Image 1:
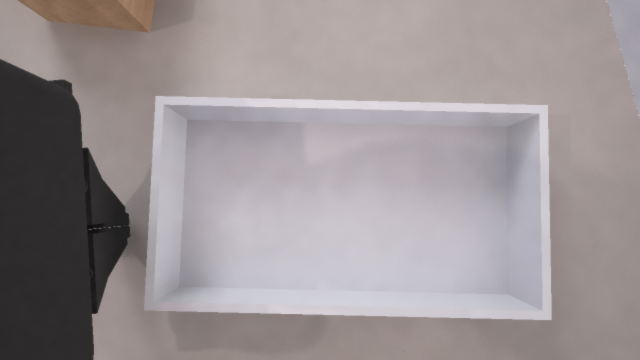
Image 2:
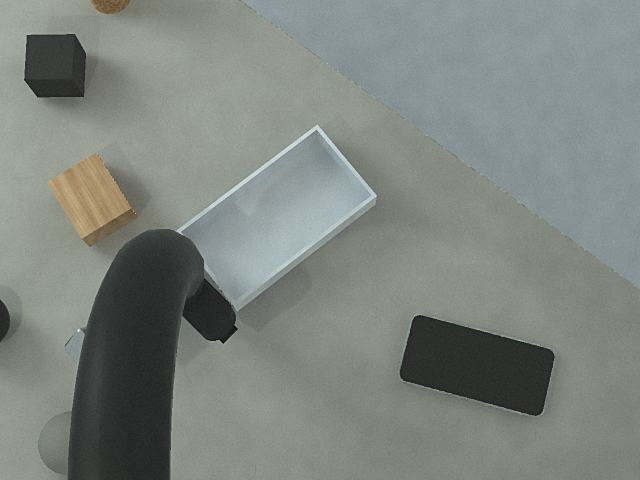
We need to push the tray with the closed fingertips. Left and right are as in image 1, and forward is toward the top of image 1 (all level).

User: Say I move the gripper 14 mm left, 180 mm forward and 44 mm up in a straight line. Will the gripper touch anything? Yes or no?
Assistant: Yes
